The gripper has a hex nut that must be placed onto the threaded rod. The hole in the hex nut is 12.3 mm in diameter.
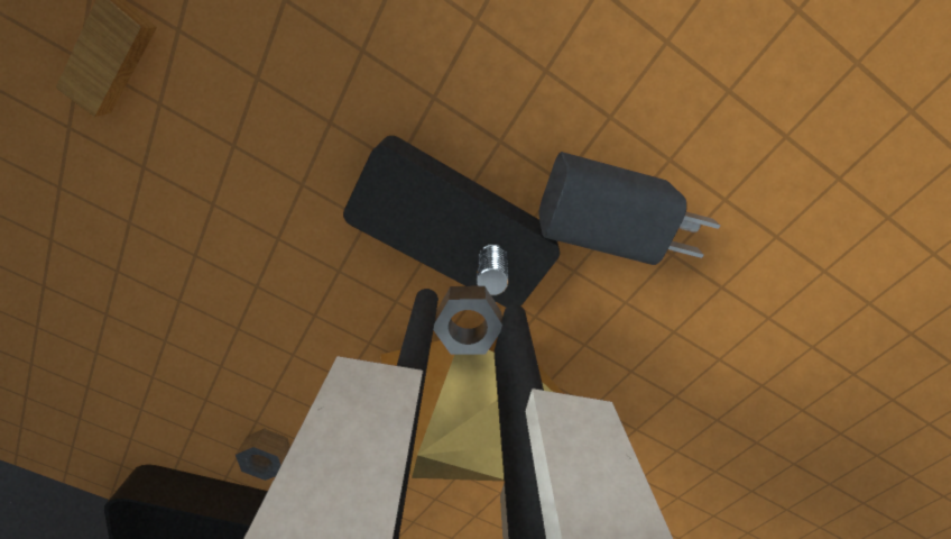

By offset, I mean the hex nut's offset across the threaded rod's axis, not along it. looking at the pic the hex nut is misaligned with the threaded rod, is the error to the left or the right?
to the left
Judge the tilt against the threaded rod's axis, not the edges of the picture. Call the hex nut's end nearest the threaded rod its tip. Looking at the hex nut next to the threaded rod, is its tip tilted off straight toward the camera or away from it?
Its tip is tilted off away from the camera.
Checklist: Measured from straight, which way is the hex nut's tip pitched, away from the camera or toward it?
The tip is pitched 7° away from the camera.
